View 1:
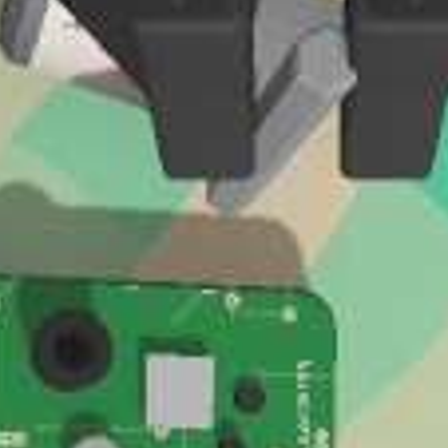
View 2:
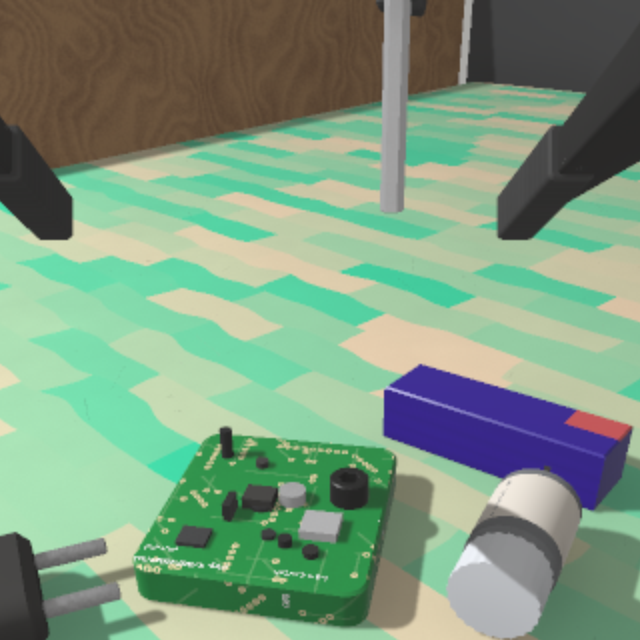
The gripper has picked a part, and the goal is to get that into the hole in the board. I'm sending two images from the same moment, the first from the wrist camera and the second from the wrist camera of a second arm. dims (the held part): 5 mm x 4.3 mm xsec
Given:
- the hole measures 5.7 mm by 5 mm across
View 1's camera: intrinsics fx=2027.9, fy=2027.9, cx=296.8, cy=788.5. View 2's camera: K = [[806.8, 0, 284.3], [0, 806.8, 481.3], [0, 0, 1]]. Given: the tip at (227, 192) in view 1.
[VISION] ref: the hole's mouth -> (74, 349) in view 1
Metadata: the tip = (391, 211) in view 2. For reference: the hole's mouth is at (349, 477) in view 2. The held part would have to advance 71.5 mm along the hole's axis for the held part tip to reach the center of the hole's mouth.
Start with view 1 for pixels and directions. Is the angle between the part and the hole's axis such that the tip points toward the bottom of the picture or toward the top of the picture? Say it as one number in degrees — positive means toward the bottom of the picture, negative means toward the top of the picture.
-1
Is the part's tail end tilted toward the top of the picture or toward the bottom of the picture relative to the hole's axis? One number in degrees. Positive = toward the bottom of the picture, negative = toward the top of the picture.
1
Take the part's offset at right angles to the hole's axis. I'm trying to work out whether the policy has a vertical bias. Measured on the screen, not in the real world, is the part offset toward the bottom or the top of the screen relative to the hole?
Top
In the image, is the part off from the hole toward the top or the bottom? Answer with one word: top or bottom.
top
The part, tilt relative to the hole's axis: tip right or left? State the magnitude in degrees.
Right, 6 degrees
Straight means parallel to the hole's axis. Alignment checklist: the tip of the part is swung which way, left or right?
right
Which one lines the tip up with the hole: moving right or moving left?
Left
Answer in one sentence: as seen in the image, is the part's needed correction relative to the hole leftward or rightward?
Its needed correction is leftward.
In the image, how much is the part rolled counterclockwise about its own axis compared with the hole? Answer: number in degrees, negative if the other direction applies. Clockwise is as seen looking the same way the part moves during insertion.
0
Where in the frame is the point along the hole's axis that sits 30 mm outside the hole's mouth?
(110, 326)
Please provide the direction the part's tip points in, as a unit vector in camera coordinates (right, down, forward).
[-0.14, -0.14, 0.98]
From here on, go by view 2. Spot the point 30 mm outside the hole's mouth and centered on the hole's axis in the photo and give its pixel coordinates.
(350, 375)
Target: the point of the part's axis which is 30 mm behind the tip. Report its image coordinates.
(396, 49)
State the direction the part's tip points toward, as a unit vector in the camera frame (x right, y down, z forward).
[0.03, 0.88, 0.47]
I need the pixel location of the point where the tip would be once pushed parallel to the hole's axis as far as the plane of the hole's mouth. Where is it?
(381, 491)
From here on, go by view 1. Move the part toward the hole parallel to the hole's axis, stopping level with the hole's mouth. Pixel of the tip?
(112, 279)
